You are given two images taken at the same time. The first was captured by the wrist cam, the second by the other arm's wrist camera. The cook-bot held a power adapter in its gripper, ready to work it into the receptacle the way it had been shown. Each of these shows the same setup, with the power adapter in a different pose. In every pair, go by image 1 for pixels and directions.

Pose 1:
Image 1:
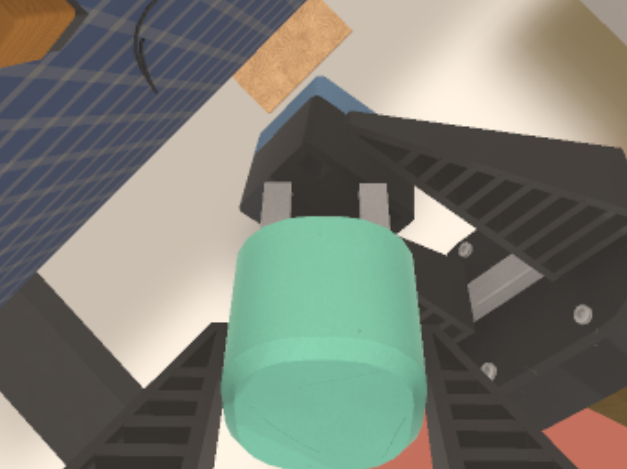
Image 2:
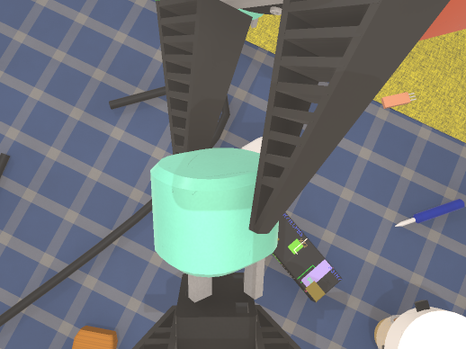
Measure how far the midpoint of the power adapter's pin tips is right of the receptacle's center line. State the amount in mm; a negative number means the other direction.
-0.1

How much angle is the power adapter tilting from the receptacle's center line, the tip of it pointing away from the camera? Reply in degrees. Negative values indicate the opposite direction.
-3
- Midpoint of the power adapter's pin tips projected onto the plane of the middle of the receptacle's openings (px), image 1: (325, 212)

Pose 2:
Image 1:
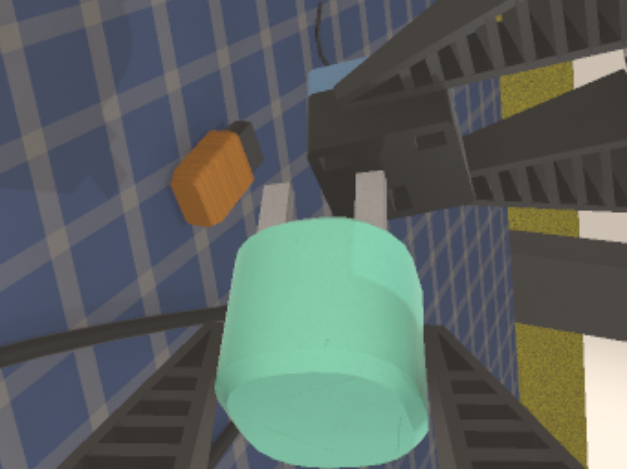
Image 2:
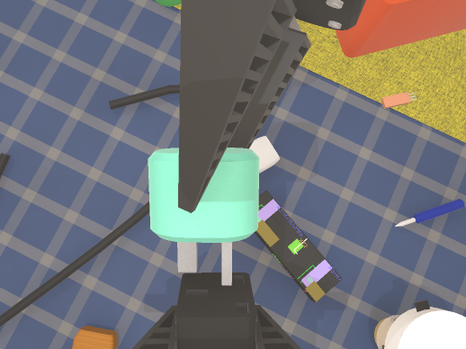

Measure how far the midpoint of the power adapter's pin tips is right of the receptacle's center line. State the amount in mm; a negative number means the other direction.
-14.1

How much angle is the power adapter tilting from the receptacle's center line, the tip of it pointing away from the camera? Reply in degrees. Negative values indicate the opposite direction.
-1
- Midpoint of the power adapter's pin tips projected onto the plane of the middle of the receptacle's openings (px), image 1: (334, 203)

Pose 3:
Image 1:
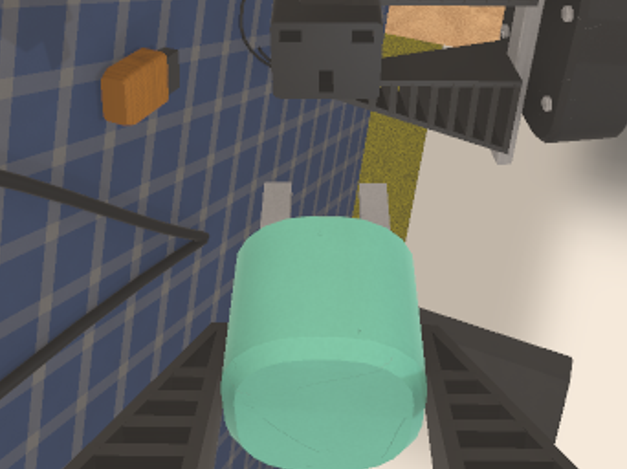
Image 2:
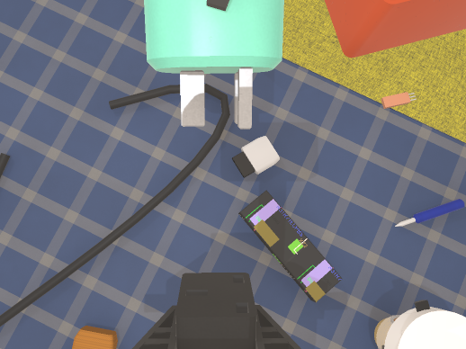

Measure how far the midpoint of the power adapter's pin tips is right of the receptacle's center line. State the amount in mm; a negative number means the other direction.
0.0

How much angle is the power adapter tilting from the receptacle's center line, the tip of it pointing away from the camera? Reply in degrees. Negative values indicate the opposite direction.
0
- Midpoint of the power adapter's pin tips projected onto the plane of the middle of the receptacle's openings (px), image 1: (326, 62)

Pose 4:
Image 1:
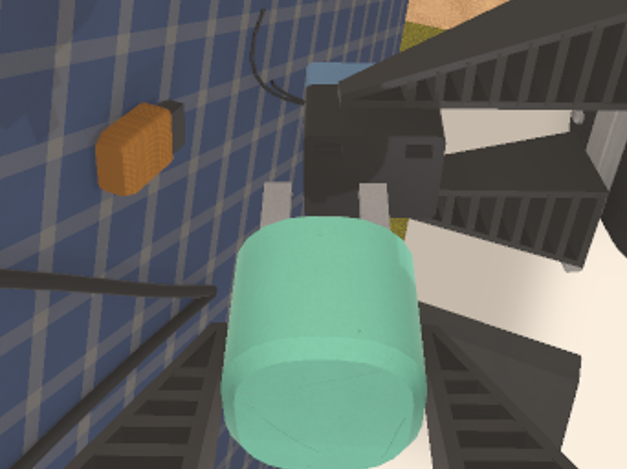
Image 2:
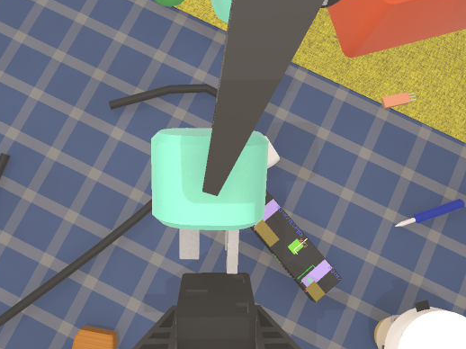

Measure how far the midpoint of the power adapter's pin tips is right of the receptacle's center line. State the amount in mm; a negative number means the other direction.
-11.7

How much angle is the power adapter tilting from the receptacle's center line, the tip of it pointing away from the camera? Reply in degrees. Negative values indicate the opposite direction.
2
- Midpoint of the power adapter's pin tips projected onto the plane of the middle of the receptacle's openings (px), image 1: (325, 187)
